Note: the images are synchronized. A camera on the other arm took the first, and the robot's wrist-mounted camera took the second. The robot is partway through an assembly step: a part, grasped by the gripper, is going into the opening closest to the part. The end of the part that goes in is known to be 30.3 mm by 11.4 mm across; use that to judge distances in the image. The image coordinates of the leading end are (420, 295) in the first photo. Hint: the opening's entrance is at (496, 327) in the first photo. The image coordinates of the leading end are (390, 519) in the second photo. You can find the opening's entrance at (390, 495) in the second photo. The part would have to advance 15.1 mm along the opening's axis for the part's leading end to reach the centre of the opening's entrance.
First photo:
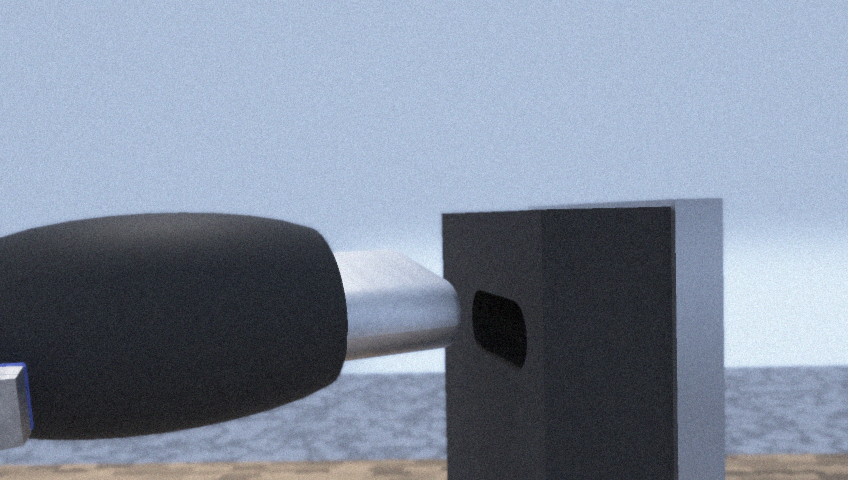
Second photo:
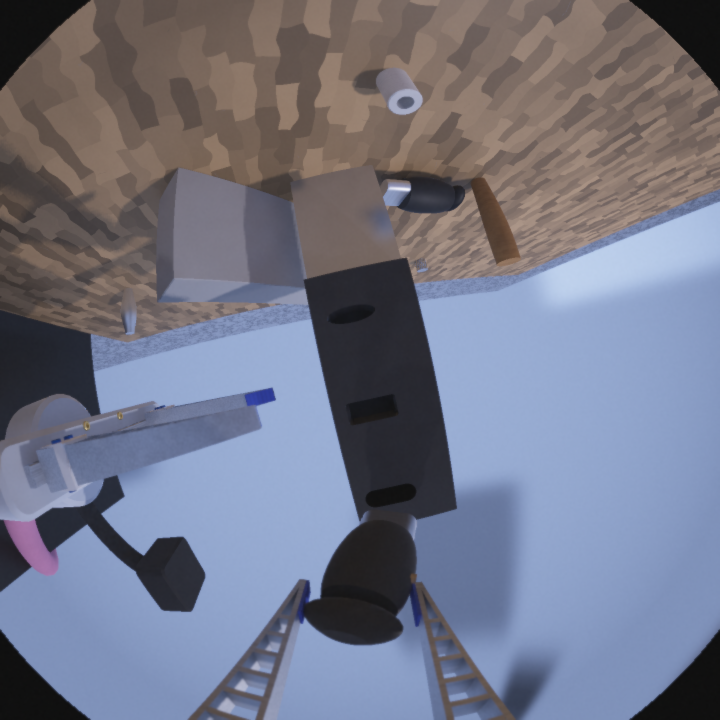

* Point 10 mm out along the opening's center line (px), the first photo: (444, 330)
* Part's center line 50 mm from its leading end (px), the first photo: (114, 323)
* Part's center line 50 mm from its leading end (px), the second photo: (368, 580)
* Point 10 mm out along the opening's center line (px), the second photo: (392, 503)
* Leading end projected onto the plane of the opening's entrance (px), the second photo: (388, 506)
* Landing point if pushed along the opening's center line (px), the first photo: (500, 291)
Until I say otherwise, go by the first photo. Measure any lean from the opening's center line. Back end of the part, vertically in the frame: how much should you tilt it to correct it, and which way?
2.6°, up
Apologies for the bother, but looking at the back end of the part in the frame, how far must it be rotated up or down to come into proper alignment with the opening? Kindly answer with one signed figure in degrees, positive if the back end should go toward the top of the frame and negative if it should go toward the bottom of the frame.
+2.6°
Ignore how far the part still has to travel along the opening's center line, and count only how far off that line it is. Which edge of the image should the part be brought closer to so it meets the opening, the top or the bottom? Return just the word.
bottom
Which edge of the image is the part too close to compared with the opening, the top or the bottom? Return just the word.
top
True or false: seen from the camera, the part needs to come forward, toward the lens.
False
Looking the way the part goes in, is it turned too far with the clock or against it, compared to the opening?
With it
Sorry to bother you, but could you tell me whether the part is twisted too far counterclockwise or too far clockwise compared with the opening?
Clockwise
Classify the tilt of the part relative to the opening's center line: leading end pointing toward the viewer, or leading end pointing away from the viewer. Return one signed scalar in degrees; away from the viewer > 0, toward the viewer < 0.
14.4
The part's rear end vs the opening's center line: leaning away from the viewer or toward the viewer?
Toward
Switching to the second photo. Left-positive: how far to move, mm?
-2.6 mm
